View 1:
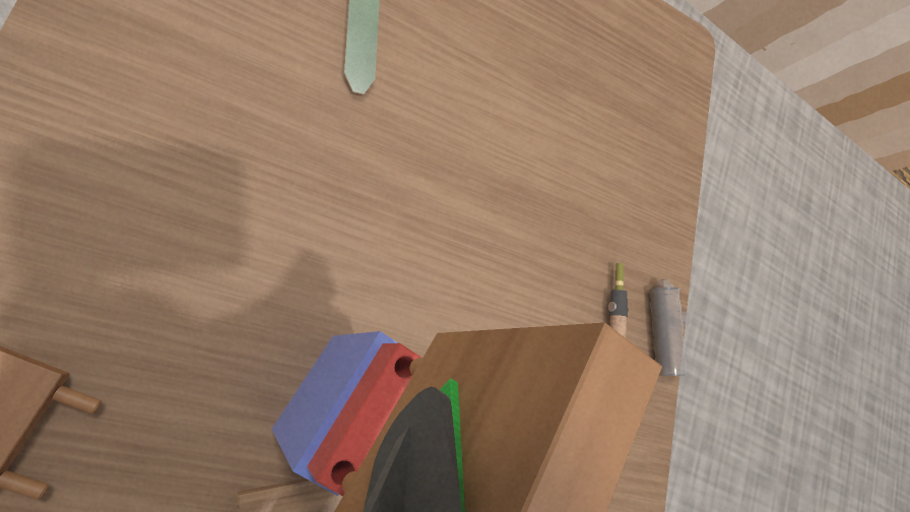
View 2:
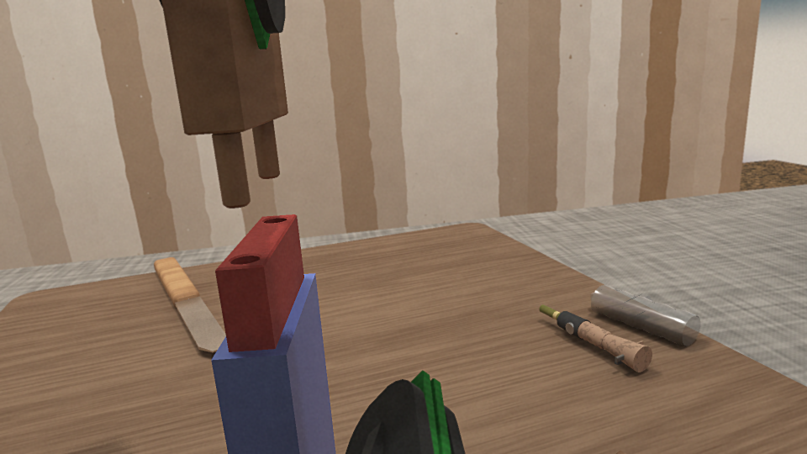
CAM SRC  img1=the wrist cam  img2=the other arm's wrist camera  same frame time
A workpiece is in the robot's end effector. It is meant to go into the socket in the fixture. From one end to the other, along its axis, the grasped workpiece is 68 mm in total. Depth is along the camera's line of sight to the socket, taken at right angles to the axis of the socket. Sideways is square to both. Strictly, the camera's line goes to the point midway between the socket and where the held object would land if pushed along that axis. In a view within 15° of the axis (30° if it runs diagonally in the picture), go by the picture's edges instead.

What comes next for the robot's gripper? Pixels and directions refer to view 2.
It's lined up and straight, so slide it straight in.
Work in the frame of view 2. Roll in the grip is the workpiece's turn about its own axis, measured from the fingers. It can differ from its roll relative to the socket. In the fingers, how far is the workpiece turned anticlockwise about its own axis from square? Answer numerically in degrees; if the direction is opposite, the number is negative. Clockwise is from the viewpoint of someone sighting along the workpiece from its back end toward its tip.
+1
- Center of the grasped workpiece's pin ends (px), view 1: (387, 422)
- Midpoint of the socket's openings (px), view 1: (375, 418)
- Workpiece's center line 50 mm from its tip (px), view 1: (488, 472)
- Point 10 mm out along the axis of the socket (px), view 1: (387, 423)
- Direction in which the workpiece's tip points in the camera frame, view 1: [-0.40, 0.16, 0.90]
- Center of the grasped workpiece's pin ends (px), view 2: (255, 189)
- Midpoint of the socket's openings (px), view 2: (262, 236)
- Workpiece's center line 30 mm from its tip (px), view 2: (233, 36)
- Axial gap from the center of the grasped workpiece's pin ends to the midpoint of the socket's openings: 10 mm
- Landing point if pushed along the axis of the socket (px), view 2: (262, 236)
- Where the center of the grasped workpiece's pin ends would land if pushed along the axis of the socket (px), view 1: (375, 417)
